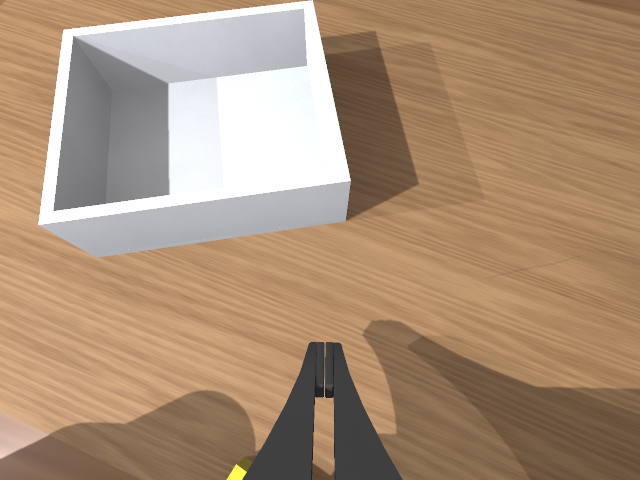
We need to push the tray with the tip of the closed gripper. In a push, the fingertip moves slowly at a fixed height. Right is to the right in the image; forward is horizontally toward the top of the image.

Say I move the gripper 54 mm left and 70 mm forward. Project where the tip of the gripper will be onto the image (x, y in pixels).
(173, 147)

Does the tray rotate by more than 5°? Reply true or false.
true
